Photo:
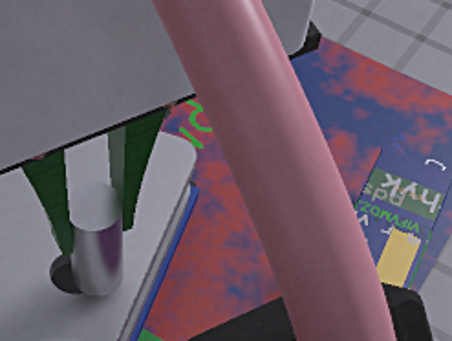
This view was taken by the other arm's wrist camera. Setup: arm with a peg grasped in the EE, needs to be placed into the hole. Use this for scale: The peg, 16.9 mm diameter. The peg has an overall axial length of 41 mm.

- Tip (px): [98, 273]
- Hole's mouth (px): [75, 272]
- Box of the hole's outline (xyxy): [49, 251, 101, 294]
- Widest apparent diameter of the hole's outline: 52 px
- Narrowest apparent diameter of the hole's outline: 43 px
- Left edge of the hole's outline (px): [49, 271]
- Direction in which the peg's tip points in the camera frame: [0.03, 0.43, 0.90]
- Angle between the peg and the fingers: 0°
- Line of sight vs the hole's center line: 34°
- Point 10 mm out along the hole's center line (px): [75, 255]
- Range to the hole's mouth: 29.7 cm
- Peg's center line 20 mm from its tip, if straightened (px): [100, 237]
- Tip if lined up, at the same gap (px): [75, 268]
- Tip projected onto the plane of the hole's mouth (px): [97, 277]
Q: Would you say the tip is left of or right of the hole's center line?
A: Right
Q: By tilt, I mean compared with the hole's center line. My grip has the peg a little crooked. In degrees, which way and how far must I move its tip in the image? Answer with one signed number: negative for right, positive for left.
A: 4°
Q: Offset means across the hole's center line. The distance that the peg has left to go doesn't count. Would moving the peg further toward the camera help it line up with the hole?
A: No
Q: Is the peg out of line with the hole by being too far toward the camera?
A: Yes
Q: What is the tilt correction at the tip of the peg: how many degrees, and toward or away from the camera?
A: 6° toward the camera
